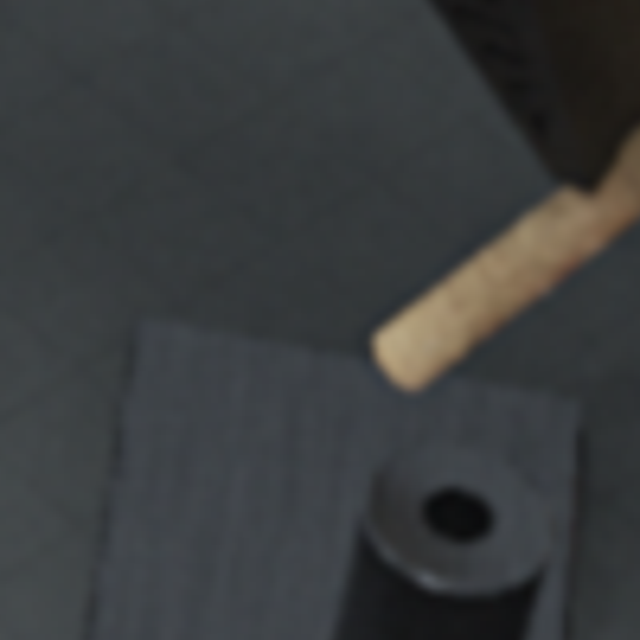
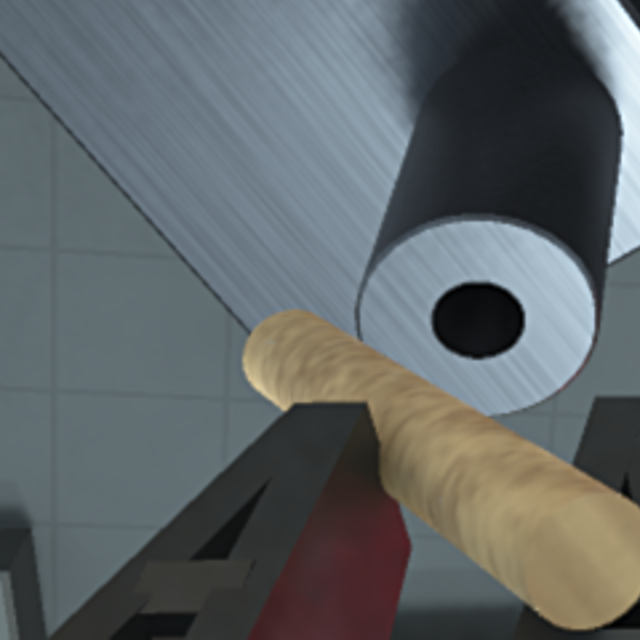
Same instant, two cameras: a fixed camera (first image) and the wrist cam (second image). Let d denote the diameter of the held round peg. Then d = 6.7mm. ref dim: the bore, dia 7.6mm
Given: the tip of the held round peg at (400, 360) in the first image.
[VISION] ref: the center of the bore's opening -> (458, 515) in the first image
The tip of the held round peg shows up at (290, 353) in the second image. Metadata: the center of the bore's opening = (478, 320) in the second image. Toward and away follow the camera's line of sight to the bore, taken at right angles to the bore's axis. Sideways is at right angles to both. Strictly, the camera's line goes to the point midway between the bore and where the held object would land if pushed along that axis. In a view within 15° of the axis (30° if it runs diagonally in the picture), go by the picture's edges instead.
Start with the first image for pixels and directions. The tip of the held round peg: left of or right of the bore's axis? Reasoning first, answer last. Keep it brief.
Leading end at (400, 360), bore at (458, 515)
Gap along the axis ≈ 10.2 mm
Pushed straight in, it lands at (384, 427)
Its miss has a component of 92.5 px left
Scale that way ≈ 9.95 px/mm
Offset = 92.5 / 9.95 = 9.3 mm
Final answer: Left
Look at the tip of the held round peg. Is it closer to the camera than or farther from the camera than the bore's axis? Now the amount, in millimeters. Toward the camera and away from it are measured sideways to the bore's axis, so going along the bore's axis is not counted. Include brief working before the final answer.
The first image: leading end at (400, 360), bore at (458, 515)
The second image: leading end at (290, 353), bore at (478, 320)
Let g be the gap along the axis, d the offset away from the first image's camera, and s the offset to the right in the first image
s ≈ -9.3 mm
In the first image it looks 13.5 mm out along the axis: 0.68 g + 0.73 d + 0.01 s = 13.5
In the second image it looks 4.6 mm out along the axis: 0.54 g - 0.65 d - 0.54 s = 4.6
Solving: g = 10.2 mm, d = 9.1 mm
Final answer: Farther, 9.1 mm
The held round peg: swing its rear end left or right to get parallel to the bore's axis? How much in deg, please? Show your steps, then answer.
Leading end at (400, 360)
30 mm back along its center line: (603, 201)
If it were straight, that would be at (449, 152)
The difference has a component of 162.1 px right
At about 10.29 px/mm, that's 162.1 / 10.29 = 15.8 mm
Its rear end leans asin(15.8 / 30) = 32° that way, so its leading end points left
Final answer: Left, 32°
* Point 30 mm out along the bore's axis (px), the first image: (509, 311)
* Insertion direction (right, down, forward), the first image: [-0.07, 0.78, 0.62]
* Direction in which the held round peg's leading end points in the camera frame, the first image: [-0.60, 0.61, 0.52]
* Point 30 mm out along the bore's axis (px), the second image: (424, 557)
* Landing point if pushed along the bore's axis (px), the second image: (316, 282)
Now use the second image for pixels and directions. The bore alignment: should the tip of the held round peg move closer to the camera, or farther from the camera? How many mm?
Farther, 0.2 mm
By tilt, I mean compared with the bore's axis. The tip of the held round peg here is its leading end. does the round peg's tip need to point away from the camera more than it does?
no
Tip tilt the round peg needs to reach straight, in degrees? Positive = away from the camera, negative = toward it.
-28°
